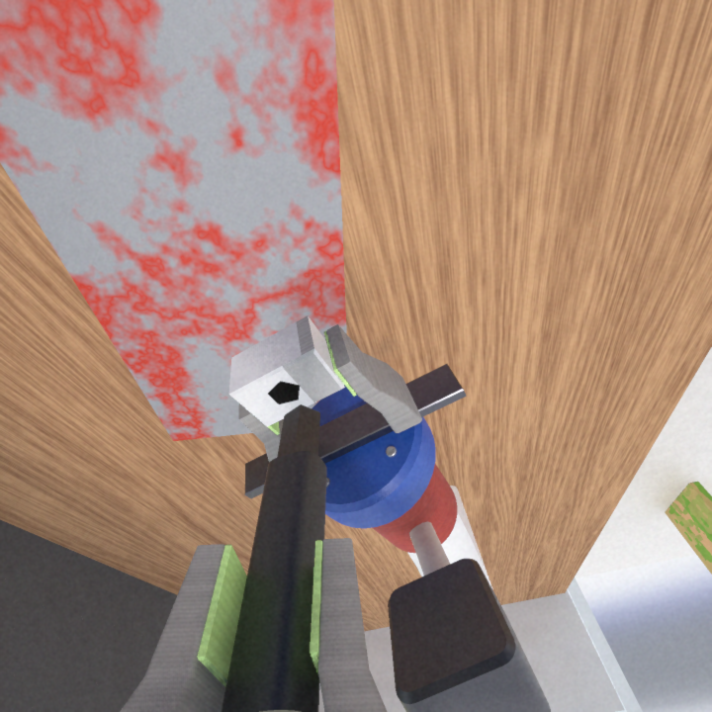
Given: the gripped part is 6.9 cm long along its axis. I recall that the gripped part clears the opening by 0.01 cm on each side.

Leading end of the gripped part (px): (303, 417)
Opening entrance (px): (285, 393)
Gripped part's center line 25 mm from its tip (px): (295, 485)
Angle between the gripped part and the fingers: 0°
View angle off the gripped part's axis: 46°
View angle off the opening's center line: 45°
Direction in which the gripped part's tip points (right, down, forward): [-0.02, -0.59, 0.81]
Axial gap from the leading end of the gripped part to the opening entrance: 15.1 mm
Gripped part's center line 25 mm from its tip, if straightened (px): (312, 487)
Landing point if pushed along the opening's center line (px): (298, 385)
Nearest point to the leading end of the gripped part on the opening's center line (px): (288, 425)

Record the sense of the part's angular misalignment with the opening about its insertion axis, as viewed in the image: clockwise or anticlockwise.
clockwise

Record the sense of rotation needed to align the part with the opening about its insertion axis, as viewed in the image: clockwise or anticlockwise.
anticlockwise

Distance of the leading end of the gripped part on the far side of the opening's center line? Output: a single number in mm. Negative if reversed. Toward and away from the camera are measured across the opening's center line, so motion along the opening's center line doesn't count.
-3.1

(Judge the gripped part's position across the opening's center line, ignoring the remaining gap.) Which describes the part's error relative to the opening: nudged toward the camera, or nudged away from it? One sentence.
It's nudged toward the camera.

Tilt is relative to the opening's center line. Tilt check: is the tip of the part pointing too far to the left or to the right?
right

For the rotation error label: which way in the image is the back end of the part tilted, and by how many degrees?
Left, 10°

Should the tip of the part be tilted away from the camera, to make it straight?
No

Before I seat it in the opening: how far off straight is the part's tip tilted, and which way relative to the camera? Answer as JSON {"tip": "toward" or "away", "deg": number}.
{"tip": "away", "deg": 3}
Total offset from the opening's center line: 6.0 mm
